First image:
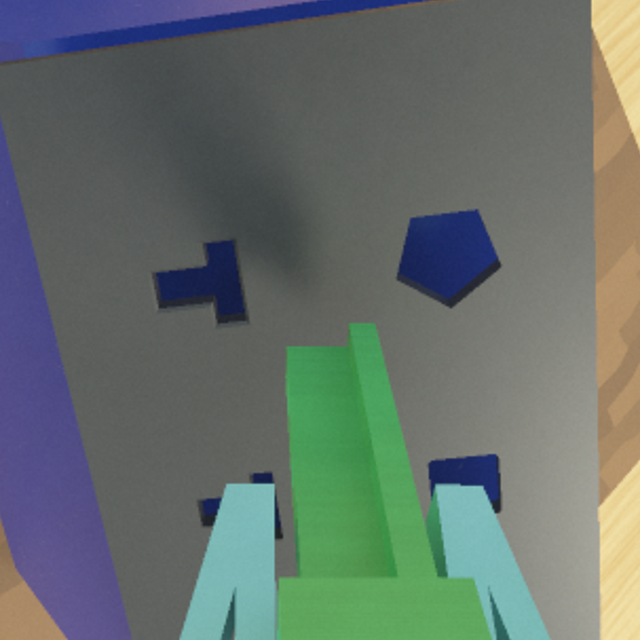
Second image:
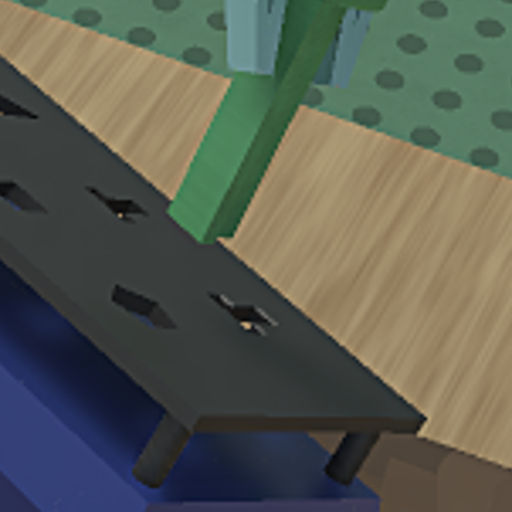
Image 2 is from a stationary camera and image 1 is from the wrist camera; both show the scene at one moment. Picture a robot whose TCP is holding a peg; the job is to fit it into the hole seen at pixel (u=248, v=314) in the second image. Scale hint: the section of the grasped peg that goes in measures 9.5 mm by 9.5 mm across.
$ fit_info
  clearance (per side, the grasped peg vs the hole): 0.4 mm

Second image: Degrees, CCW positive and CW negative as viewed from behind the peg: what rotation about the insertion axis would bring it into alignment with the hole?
9°

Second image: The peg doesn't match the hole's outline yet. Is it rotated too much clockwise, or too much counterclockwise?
It's rotated too much clockwise.

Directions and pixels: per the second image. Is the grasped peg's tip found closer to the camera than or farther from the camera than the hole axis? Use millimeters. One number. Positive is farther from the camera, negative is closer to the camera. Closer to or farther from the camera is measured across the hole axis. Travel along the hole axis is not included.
-9.7

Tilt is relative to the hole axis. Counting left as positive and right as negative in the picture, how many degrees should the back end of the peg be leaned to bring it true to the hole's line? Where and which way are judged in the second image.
-4°

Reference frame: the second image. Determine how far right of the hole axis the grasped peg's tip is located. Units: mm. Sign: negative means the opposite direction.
-13.1

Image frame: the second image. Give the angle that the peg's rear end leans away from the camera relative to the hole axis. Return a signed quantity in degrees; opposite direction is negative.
-1

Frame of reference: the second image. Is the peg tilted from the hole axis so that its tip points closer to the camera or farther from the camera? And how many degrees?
Farther, 1°
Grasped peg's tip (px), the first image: (329, 362)
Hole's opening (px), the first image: (196, 287)
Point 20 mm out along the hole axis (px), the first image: (175, 357)
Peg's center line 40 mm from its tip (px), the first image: (363, 602)
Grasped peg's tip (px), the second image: (204, 230)
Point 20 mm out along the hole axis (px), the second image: (308, 213)
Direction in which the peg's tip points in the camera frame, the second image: [-0.40, 0.87, 0.30]
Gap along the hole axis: 11.4 mm
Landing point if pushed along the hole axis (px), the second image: (169, 288)
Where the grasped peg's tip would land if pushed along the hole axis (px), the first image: (328, 321)

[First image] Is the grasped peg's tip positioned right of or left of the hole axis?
Right

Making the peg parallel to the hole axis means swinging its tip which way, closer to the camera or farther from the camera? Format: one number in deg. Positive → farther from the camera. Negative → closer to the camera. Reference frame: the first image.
1
